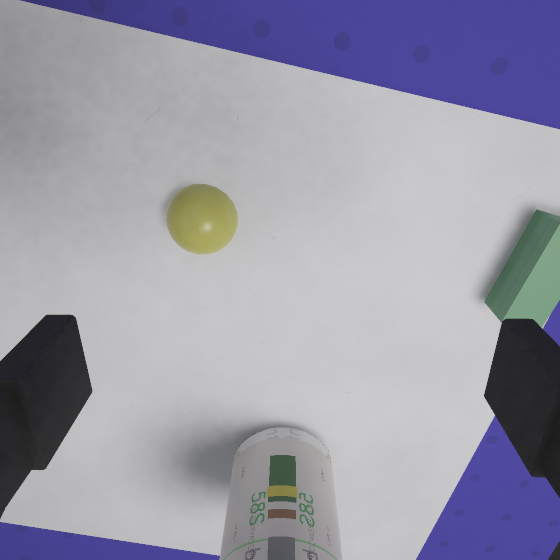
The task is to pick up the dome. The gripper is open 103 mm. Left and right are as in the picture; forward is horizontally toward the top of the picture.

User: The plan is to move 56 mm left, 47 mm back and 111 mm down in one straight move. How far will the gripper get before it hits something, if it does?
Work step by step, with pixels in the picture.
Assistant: Path of the gripper's tip: (287, 357) to (181, 306)
Height above the table: 128 mm to 16 mm
Nothing is in the way.
Answer: All the way
